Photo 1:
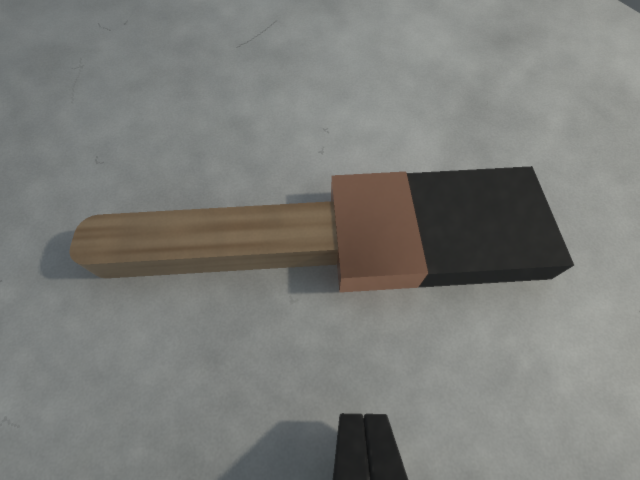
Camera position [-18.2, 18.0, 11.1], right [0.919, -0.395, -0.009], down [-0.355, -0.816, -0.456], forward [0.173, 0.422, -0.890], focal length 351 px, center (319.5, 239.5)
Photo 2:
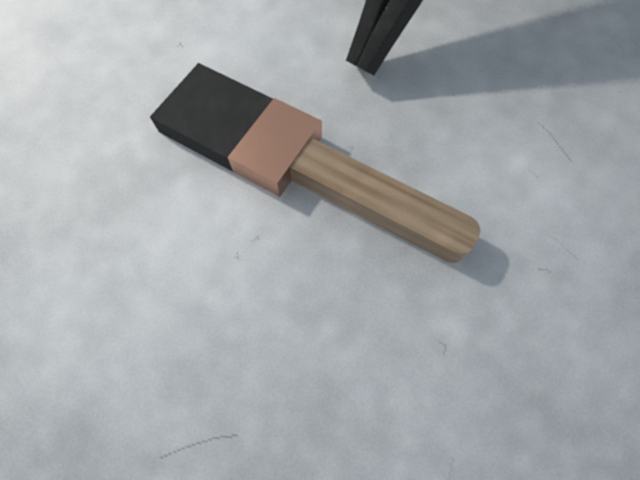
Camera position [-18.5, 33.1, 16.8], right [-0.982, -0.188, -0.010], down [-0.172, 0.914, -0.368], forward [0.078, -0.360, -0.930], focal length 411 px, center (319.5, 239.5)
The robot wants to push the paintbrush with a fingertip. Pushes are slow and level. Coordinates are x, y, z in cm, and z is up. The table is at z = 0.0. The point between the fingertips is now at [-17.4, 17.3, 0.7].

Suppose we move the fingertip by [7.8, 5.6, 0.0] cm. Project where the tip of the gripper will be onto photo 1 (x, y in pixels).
[484, 177]

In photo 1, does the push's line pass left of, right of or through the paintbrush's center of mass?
Right of it

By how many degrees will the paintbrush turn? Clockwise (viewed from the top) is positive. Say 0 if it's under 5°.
-25
